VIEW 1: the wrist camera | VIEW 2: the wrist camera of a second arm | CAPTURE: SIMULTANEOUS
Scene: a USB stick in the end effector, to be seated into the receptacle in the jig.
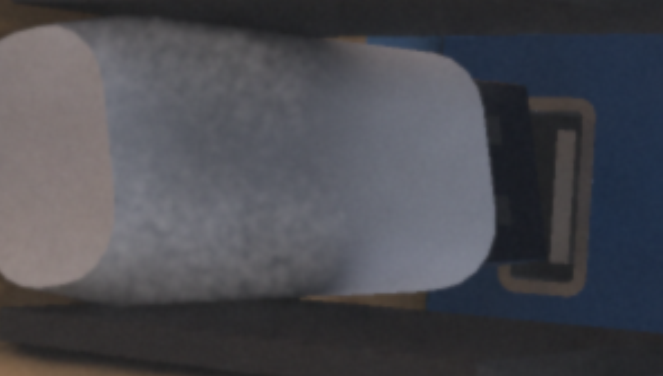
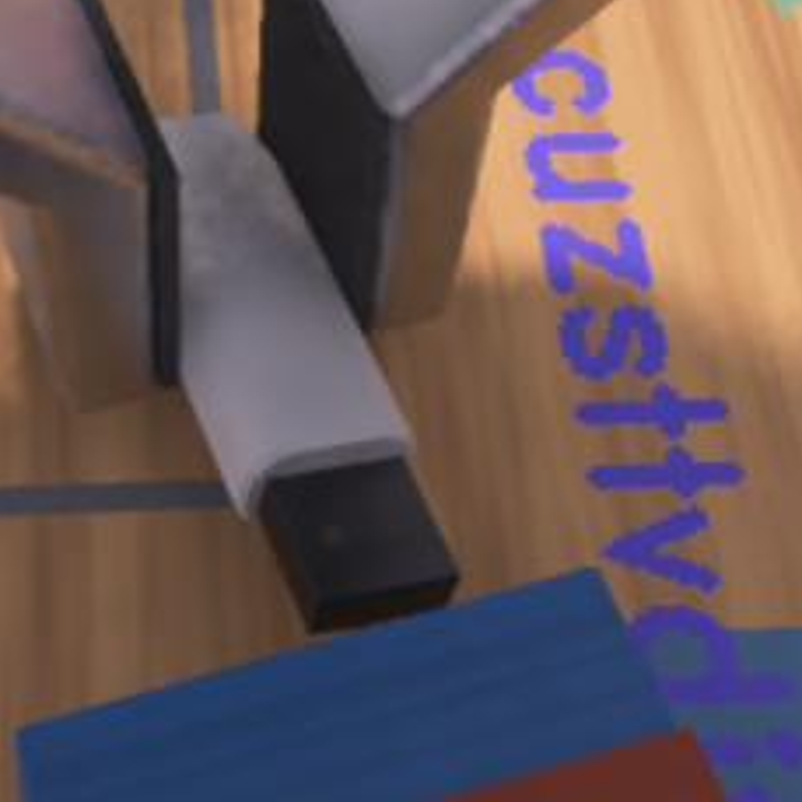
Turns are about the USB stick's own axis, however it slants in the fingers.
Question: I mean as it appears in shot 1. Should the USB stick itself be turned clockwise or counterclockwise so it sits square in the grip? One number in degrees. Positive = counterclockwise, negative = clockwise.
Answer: -10.4
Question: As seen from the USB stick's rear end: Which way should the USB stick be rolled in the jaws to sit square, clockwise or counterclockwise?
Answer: clockwise
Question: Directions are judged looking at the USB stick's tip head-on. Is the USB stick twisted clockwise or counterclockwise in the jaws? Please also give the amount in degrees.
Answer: clockwise, 10.4°
